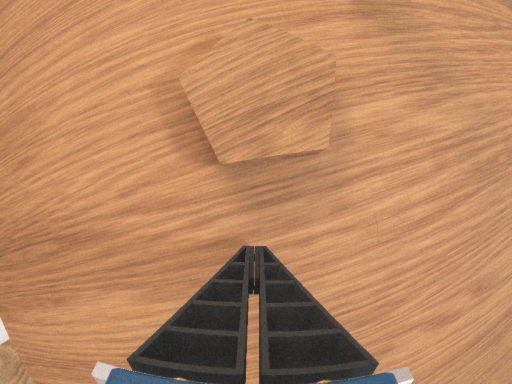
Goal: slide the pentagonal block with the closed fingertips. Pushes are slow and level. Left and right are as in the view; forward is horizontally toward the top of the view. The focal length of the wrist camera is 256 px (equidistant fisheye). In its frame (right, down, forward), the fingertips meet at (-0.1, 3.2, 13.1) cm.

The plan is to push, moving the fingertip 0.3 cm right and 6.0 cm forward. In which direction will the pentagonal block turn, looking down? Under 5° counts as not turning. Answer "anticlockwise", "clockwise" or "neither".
neither
